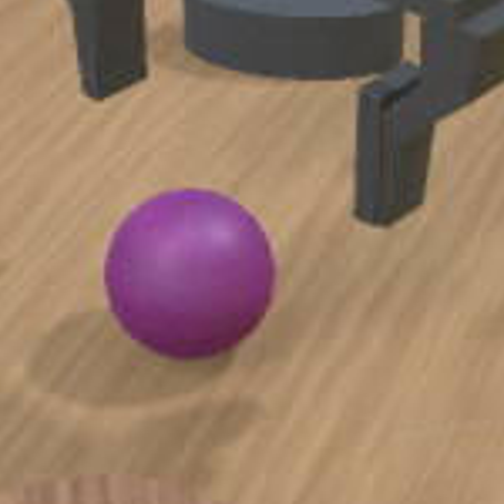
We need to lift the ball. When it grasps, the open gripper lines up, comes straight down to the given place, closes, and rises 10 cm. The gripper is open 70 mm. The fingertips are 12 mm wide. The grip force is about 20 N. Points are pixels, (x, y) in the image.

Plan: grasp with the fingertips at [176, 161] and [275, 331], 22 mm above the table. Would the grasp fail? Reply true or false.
false
